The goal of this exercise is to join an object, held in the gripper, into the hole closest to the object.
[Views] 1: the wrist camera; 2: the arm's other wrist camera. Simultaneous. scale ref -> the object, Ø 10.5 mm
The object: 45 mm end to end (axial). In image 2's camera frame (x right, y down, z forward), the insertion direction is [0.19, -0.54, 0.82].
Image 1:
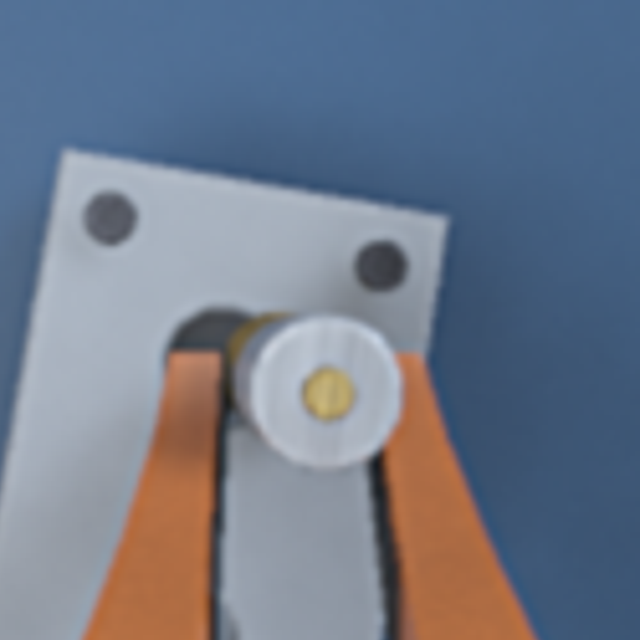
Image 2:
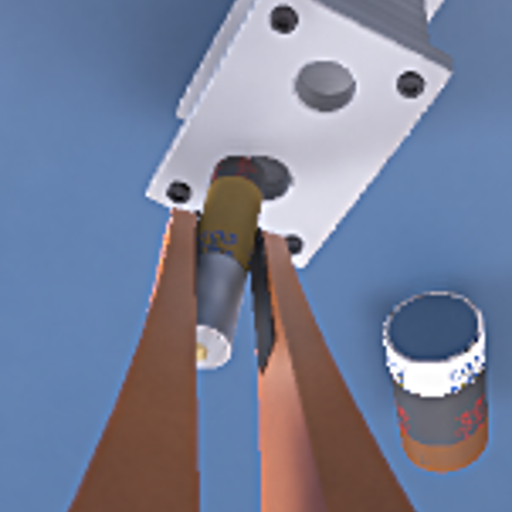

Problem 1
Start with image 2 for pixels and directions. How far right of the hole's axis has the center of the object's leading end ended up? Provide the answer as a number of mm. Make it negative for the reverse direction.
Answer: -4.5

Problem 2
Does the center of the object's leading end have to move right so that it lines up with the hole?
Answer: yes

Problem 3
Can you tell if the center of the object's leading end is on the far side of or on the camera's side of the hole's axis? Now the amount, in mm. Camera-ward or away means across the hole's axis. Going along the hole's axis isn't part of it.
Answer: 0.6 mm to the camera's side
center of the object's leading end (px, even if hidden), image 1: [273, 369]
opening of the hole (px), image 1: [222, 368]
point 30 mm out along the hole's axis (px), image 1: [244, 382]
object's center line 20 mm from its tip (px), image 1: [293, 378]
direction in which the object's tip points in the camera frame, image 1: [-0.06, 0.11, 0.99]
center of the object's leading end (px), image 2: [240, 175]
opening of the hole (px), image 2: [263, 179]
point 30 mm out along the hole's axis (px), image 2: [239, 290]
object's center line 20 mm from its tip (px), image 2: [222, 246]
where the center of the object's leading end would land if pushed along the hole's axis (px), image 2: [240, 172]
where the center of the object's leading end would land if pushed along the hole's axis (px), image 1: [272, 369]

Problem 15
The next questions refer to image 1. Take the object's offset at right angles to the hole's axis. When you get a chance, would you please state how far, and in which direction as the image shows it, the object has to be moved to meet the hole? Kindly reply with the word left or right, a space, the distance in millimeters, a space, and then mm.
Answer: left 4.6 mm

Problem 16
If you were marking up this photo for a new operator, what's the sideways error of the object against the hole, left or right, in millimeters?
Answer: Right, 4.6 mm
